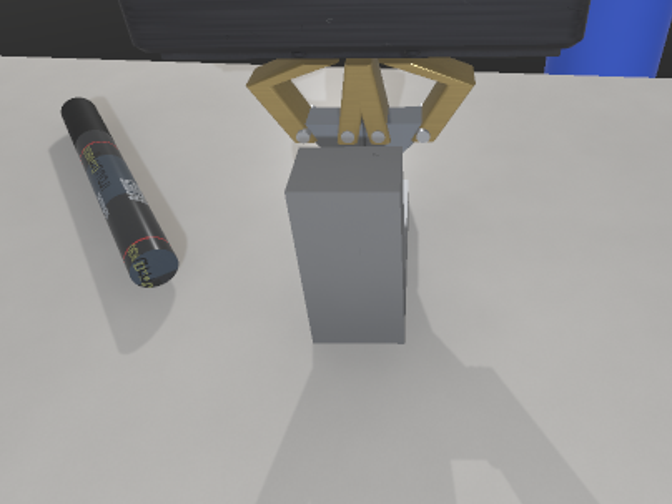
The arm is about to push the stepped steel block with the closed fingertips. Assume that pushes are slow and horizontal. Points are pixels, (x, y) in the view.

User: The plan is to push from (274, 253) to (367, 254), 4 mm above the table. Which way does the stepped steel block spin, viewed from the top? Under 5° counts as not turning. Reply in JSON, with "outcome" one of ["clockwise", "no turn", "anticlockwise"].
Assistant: {"outcome": "clockwise"}
